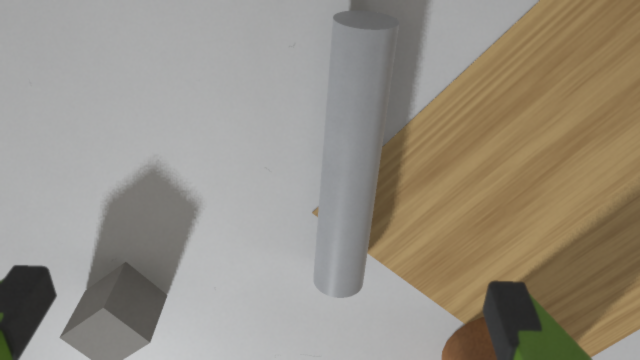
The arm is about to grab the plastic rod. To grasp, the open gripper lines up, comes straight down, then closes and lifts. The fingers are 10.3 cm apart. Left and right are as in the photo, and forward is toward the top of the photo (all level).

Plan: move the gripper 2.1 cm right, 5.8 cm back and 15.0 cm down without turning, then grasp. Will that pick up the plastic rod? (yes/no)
no

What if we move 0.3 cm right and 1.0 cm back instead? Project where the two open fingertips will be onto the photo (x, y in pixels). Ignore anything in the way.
(74, 311) and (489, 325)

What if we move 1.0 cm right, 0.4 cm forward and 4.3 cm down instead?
(145, 174) and (488, 185)

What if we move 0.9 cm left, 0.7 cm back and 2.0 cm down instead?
(59, 252) and (431, 264)
